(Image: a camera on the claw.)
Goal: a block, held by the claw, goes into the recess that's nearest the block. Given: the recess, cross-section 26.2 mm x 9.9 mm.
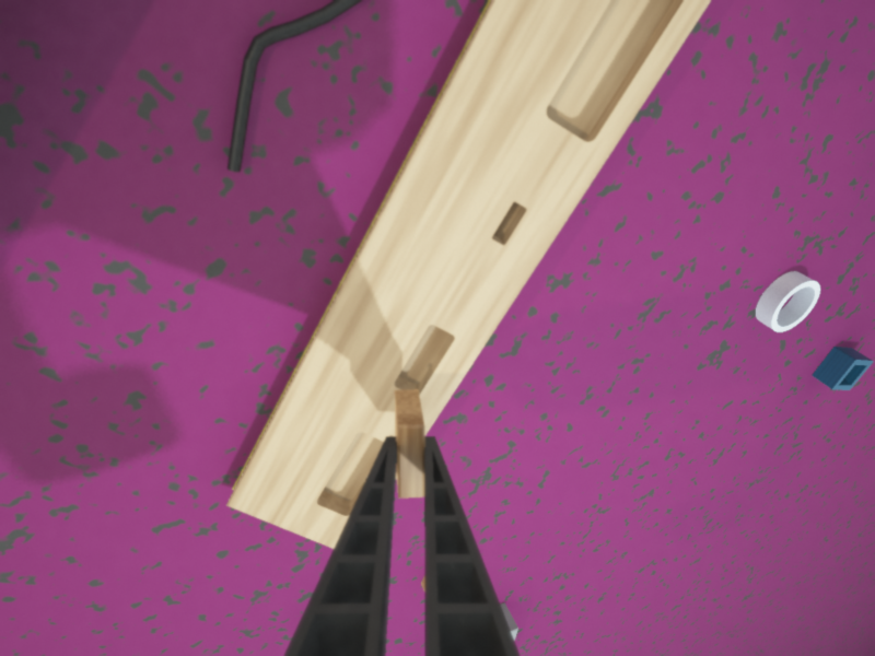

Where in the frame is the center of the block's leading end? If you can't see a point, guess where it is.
[406, 422]
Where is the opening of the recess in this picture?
[423, 361]
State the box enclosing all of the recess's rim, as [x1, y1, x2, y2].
[392, 323, 456, 397]
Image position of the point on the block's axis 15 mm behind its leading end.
[409, 446]
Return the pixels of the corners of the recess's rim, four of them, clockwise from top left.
[430, 323], [456, 336], [417, 397], [392, 385]
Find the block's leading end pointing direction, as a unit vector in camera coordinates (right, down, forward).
[-0.10, -0.34, 0.94]
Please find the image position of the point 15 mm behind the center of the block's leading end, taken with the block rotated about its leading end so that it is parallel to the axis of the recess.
[405, 449]
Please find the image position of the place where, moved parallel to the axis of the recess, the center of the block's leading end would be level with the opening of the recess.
[407, 402]
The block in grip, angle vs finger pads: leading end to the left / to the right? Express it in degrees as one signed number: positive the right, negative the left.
-4.5
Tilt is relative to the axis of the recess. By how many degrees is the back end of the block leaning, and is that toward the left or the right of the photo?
4.4°, toward the right.
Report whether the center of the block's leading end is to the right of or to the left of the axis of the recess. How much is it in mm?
left, 5 mm
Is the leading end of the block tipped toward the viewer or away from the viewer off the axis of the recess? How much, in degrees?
away, 3.8°
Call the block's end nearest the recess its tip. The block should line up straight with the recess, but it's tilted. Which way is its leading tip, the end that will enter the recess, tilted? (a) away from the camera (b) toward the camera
a
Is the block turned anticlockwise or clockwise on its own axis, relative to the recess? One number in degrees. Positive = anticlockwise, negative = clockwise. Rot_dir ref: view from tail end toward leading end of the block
28.6
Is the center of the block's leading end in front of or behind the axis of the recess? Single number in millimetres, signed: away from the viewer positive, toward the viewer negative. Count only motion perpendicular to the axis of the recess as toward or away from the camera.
16
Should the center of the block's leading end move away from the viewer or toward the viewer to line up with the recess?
toward
